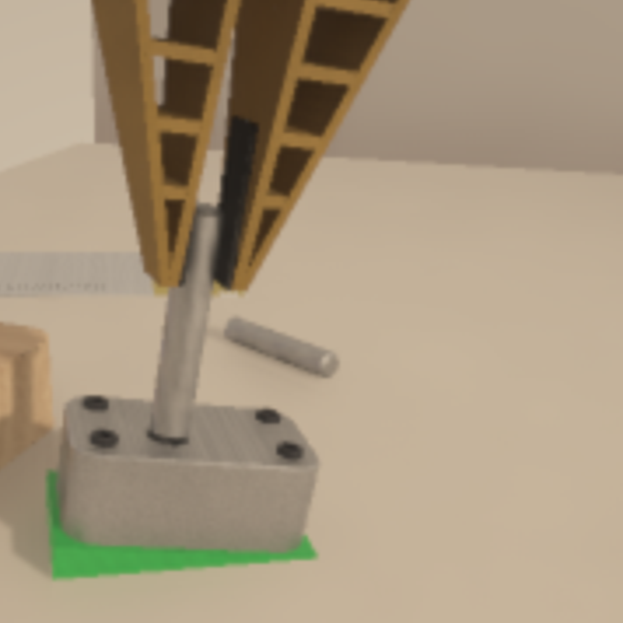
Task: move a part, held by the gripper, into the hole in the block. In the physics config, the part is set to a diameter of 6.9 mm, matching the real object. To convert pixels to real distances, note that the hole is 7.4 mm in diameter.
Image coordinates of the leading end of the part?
(168, 434)

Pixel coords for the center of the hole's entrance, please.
(168, 435)

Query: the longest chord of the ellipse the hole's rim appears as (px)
43 px

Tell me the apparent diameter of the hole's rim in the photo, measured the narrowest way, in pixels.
17 px

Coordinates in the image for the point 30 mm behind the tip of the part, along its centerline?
(195, 258)

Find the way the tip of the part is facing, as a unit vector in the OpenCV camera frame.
[-0.15, 0.88, 0.44]

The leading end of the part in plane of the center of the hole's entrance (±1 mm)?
yes

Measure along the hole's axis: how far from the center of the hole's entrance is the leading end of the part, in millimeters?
0.2 mm

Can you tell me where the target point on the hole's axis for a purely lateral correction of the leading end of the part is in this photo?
(168, 434)

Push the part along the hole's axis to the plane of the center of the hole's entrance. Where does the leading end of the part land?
(168, 435)

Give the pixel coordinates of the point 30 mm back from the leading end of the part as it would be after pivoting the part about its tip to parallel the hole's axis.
(195, 258)
